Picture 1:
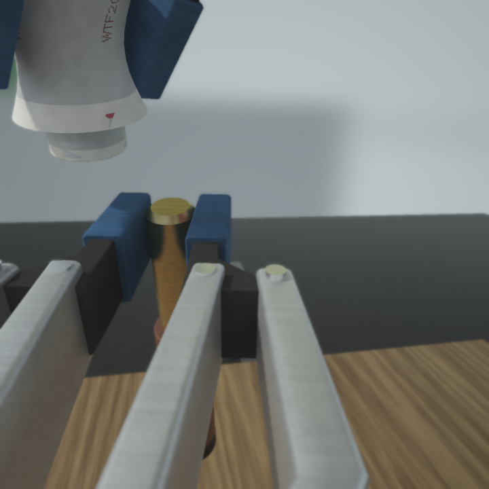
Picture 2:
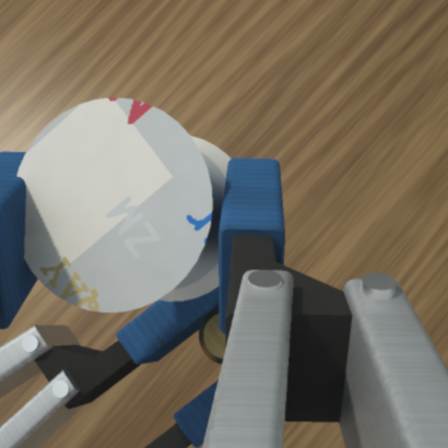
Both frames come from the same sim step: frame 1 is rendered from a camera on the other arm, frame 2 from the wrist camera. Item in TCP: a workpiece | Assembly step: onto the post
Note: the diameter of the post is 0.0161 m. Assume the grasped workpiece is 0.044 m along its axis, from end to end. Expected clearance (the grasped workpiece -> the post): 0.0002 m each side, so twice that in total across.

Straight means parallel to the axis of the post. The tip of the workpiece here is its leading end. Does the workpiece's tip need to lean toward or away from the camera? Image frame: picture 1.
It needs to lean toward the camera.
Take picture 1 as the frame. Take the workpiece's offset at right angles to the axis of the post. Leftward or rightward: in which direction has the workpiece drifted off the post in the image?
Leftward
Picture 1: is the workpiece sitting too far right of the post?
no
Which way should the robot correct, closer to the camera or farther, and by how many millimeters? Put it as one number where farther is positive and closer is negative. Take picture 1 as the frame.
-20.8 mm
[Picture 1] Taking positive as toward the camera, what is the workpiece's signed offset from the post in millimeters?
-20.8 mm
